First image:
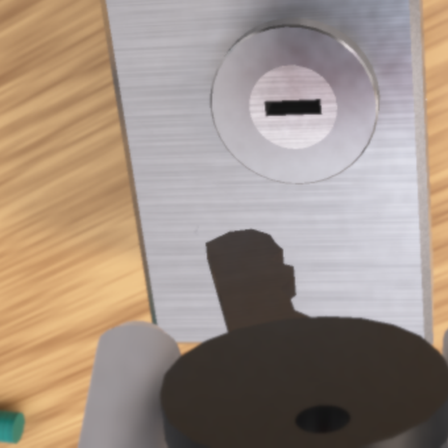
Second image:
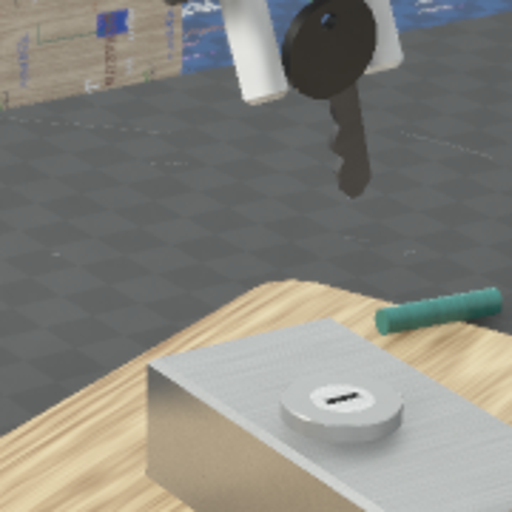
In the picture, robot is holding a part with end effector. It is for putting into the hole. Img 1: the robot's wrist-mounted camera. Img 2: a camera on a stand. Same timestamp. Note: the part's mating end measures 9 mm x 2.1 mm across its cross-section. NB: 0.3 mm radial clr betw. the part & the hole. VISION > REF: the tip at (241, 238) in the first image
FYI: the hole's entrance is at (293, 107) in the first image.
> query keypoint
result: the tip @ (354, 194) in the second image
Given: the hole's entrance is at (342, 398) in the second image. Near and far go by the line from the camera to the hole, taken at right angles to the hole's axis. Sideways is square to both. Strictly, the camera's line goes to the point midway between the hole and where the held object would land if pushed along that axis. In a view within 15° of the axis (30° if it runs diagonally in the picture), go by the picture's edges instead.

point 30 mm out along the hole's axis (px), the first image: (264, 179)
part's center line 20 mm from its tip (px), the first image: (267, 300)
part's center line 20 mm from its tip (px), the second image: (342, 121)
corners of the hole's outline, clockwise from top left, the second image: (322, 400), (355, 392), (362, 396), (328, 405)
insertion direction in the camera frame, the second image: [-0.04, 0.85, 0.53]
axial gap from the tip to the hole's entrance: 51 mm
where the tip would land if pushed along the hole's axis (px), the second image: (343, 401)
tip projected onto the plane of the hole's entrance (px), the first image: (296, 99)
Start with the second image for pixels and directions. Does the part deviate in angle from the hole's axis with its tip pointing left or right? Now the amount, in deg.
10° right
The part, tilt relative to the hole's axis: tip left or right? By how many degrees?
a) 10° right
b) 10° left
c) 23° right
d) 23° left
a
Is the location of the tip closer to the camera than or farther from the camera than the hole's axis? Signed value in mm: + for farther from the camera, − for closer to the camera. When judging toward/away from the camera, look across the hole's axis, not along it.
-2
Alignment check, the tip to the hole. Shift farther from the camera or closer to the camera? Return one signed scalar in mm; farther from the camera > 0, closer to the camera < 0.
2
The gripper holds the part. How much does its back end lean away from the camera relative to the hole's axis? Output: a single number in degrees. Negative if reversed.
-18
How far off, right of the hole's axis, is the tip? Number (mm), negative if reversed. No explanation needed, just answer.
0
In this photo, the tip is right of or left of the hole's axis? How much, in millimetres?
0 mm
